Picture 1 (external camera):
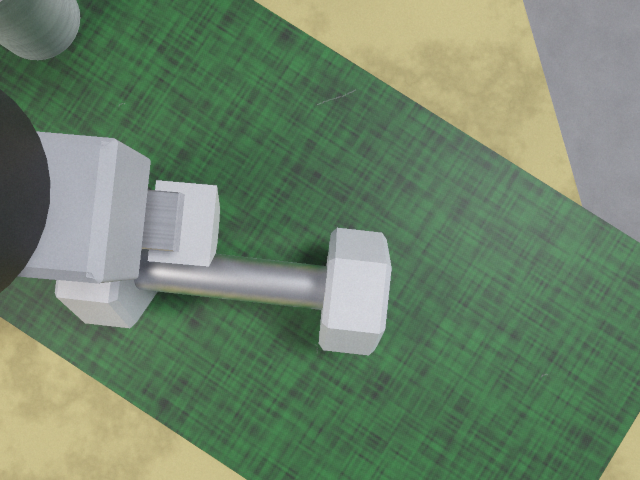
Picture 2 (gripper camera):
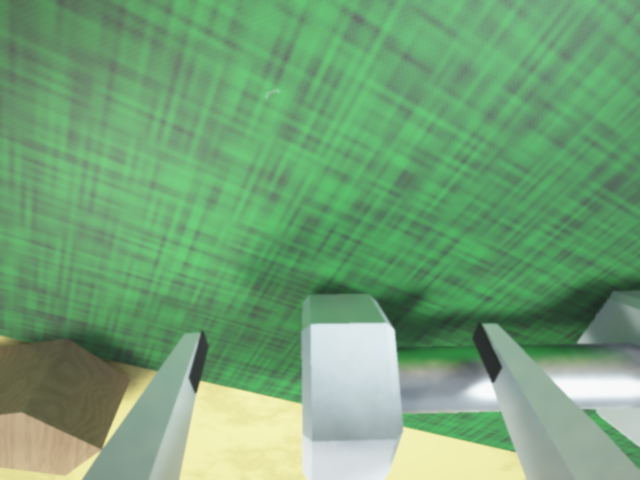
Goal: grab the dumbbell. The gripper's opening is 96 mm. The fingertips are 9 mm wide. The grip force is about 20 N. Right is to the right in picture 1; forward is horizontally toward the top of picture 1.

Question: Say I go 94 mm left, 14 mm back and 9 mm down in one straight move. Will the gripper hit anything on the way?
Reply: Yes
